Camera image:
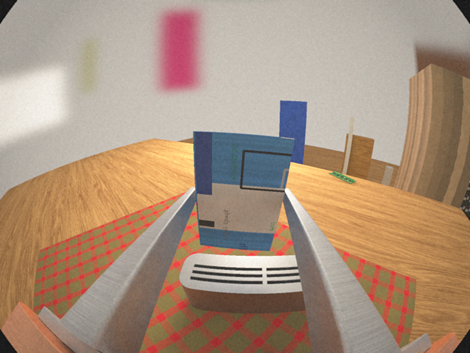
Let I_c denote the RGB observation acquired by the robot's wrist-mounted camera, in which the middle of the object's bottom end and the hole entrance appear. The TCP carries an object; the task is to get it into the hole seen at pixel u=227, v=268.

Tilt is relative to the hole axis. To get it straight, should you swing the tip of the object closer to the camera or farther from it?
closer

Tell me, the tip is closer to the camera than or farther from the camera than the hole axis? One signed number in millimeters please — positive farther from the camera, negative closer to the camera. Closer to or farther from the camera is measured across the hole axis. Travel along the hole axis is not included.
5.0

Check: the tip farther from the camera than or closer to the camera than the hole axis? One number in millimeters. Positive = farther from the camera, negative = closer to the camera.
5.0

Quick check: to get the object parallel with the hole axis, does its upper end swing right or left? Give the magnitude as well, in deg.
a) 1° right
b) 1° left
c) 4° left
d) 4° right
c

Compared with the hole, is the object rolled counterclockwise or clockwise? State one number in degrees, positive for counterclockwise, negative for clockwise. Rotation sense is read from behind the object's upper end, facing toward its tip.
0
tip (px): (234, 248)
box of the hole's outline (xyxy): [193, 264, 262, 270]
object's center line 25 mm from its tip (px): (236, 225)
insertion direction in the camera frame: [0.02, 0.92, 0.39]
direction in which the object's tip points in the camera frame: [-0.05, 0.90, 0.43]
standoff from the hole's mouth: 18.6 mm
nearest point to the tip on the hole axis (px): (226, 253)
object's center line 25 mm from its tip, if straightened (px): (234, 223)
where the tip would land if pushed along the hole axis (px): (235, 263)
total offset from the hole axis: 8.3 mm
